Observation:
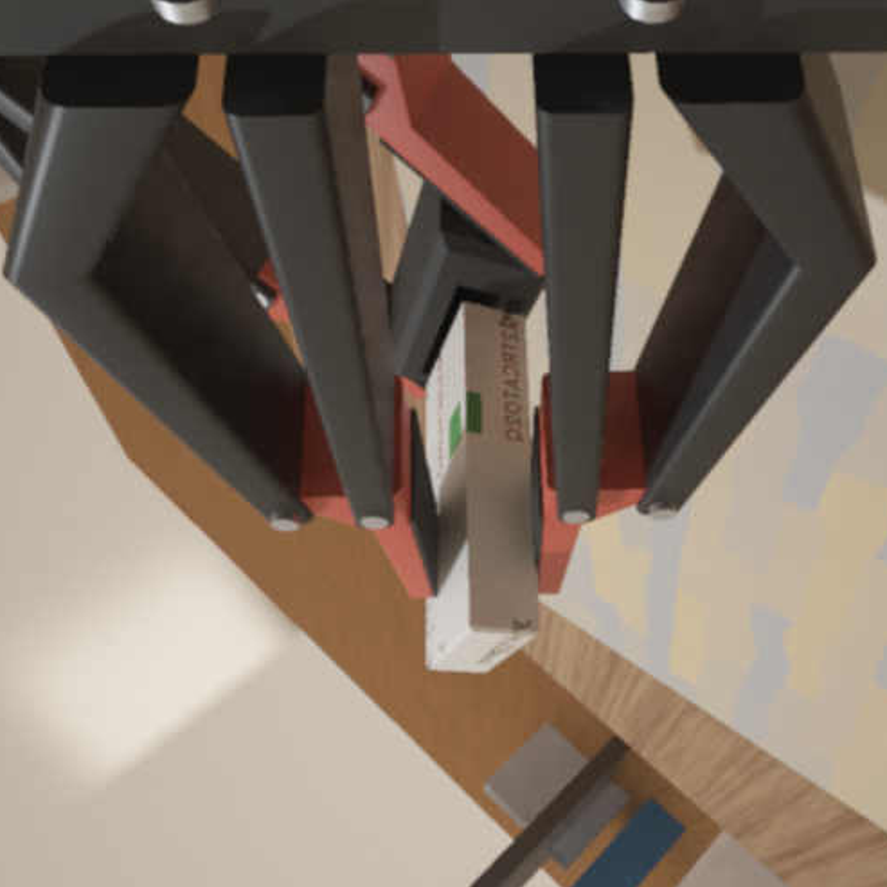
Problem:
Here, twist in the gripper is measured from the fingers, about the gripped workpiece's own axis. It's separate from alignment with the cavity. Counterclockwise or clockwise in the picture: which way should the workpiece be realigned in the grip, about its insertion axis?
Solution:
counterclockwise
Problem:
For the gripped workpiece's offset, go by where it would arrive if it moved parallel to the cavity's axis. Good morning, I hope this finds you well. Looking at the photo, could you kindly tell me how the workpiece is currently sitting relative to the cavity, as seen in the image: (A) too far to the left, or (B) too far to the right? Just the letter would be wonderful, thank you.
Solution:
B
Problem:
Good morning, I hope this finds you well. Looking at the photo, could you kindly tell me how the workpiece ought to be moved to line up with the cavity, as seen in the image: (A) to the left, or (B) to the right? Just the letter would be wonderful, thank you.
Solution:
A
